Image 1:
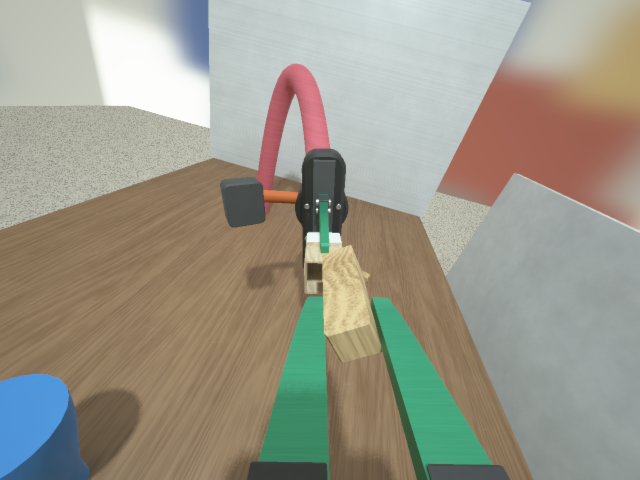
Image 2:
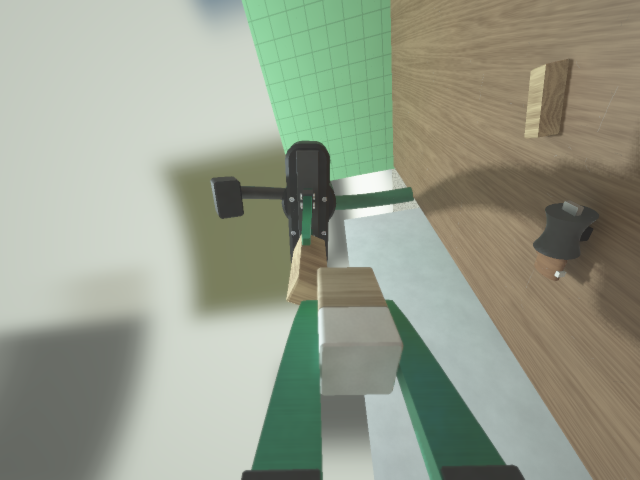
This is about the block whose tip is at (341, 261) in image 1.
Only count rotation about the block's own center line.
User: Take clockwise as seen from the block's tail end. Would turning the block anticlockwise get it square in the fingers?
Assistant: no

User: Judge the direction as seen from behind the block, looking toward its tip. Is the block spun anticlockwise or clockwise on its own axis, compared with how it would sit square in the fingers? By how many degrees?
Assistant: anticlockwise, 24°

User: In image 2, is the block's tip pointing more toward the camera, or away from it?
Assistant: toward

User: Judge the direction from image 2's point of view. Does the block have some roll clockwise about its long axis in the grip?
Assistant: yes
